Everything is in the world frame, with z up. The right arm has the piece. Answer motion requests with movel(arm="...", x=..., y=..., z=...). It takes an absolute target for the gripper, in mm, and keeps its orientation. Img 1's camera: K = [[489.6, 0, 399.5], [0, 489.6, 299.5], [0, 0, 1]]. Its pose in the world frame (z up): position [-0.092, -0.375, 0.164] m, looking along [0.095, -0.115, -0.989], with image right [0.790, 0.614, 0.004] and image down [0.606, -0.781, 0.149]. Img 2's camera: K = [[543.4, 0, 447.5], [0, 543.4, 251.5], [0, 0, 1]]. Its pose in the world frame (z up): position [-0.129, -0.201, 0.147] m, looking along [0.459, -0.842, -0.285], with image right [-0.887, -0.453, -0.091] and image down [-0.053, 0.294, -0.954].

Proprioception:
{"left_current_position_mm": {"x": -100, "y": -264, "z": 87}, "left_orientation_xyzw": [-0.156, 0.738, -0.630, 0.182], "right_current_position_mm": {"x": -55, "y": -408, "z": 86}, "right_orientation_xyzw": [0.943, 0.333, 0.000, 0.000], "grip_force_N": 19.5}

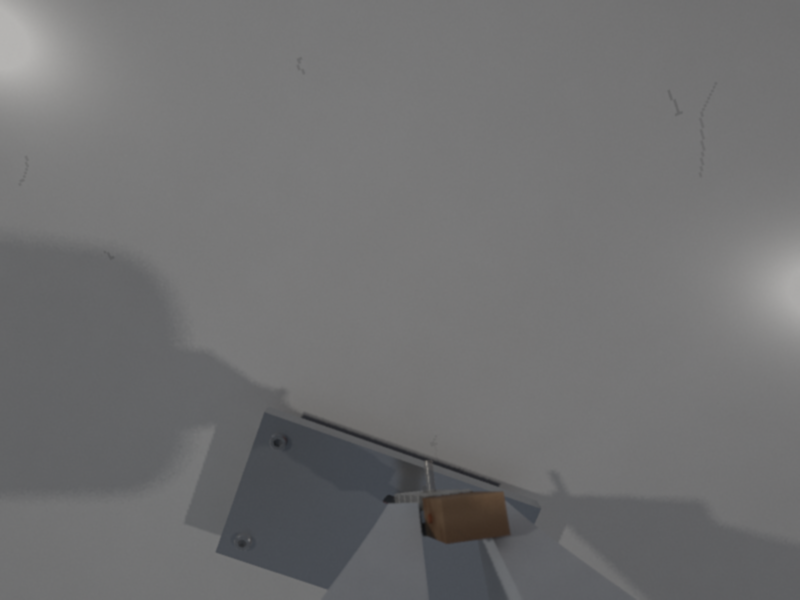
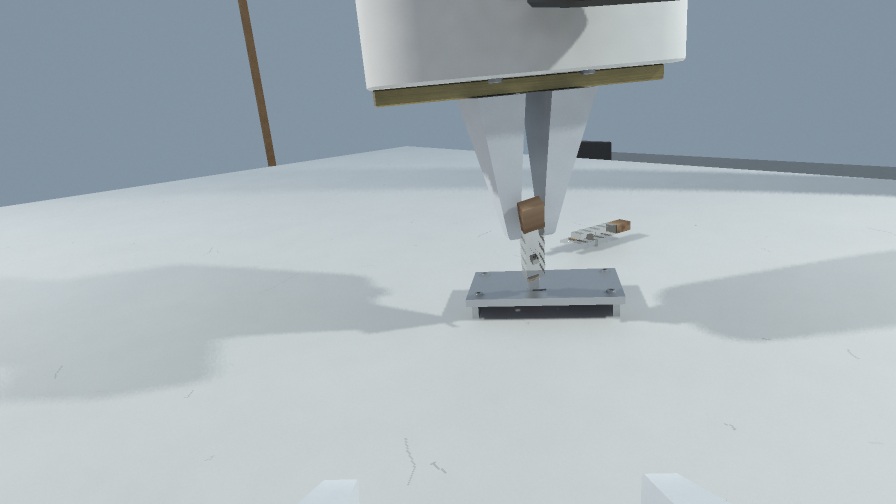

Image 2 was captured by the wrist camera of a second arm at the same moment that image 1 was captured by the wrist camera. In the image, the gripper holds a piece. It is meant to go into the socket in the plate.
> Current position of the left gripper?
{"x": -100, "y": -264, "z": 87}
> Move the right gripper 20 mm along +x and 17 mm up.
movel(arm="right", x=-35, y=-408, z=103)
